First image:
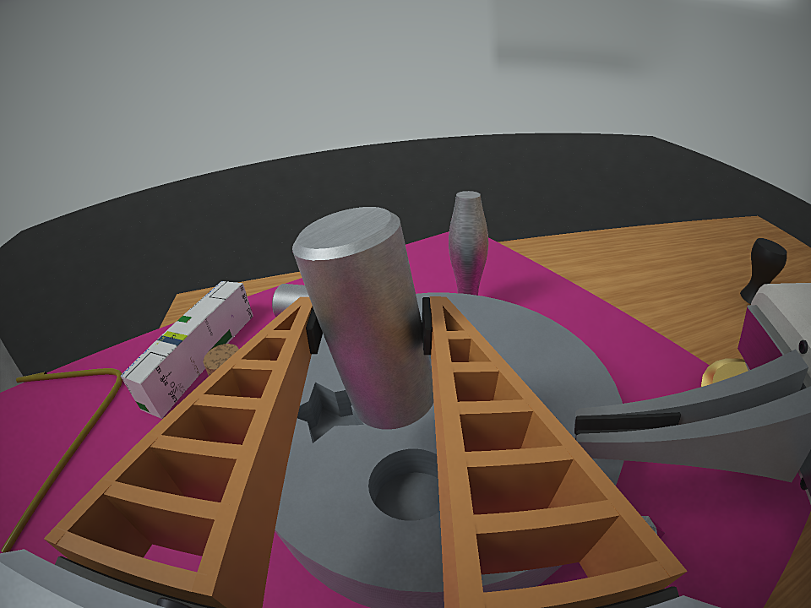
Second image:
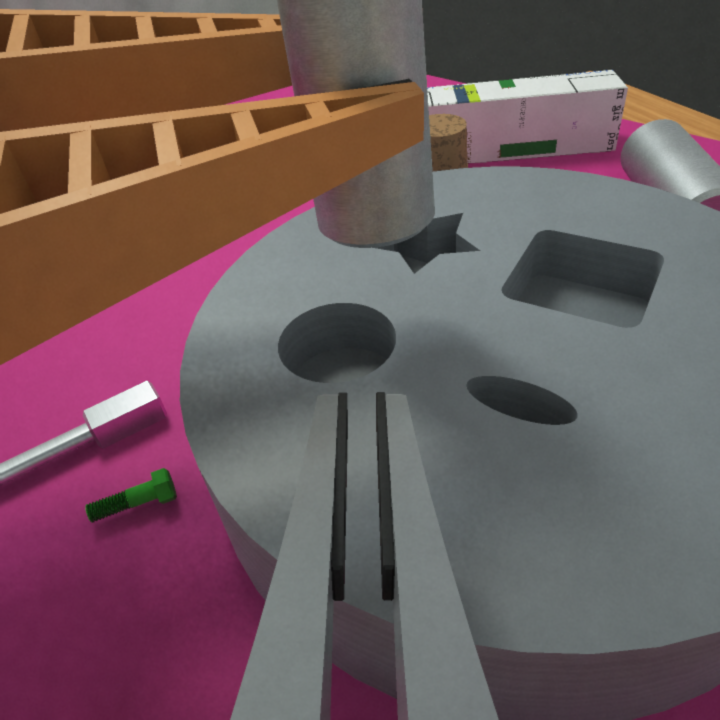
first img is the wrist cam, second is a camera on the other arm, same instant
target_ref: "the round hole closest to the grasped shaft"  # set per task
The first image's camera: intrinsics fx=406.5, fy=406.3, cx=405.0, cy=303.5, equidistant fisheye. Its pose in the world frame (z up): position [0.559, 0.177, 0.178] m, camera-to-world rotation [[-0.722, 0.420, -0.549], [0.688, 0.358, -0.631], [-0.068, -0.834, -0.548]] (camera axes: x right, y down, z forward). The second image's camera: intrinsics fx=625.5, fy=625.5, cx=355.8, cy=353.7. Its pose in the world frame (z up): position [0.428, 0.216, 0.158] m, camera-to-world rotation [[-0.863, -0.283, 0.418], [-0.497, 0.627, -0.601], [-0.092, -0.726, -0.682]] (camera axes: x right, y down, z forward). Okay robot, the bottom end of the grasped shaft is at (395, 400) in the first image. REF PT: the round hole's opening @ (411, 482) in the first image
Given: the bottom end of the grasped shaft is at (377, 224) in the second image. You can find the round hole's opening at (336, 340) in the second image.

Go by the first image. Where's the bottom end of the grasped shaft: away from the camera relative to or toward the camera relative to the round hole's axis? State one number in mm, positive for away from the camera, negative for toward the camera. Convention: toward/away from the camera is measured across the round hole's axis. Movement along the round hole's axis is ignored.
15.7
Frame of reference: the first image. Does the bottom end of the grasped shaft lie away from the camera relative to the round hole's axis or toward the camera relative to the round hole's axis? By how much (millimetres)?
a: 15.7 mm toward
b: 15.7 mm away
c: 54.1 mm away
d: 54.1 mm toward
b
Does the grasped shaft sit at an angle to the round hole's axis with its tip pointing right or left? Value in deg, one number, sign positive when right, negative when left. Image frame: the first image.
7
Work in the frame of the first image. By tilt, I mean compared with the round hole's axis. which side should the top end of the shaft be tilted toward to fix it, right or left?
right
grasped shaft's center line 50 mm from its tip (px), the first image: (358, 279)
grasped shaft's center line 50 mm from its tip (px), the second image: (349, 1)
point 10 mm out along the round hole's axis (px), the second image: (332, 312)
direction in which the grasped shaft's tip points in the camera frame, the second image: [0.13, 0.80, 0.59]
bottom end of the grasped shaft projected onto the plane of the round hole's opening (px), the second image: (384, 318)
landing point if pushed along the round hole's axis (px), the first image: (401, 451)
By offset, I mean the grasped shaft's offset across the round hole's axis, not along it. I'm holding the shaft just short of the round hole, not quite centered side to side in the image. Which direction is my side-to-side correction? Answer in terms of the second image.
Leftward.
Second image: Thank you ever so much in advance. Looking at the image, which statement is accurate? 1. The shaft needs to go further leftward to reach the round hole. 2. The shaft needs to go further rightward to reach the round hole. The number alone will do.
1
